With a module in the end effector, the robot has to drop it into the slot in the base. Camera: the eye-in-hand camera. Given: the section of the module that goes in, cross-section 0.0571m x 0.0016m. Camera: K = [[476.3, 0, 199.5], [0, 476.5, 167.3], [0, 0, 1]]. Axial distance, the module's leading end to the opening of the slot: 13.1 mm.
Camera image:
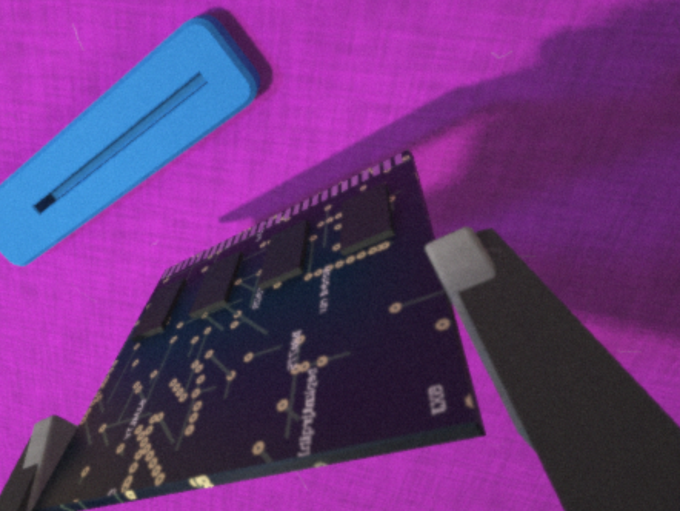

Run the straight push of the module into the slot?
Not yet. Swing the module's rear end 3° right and 2° up in the image, pivoting on its leading end. Roll it 2° counterclockwise, as seen from its rear end. Move the module 39 mm left and 6 mm up in the image. Then push it straight in.
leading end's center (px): (271, 220)
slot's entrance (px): (110, 151)
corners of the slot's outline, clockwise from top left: (33, 206), (199, 72), (207, 82), (39, 214)
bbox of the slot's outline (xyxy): [33, 72, 207, 214]
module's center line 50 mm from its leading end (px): (201, 466)
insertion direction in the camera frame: [0.23, -0.40, 0.89]
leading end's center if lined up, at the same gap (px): (85, 174)
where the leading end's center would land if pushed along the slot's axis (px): (277, 191)
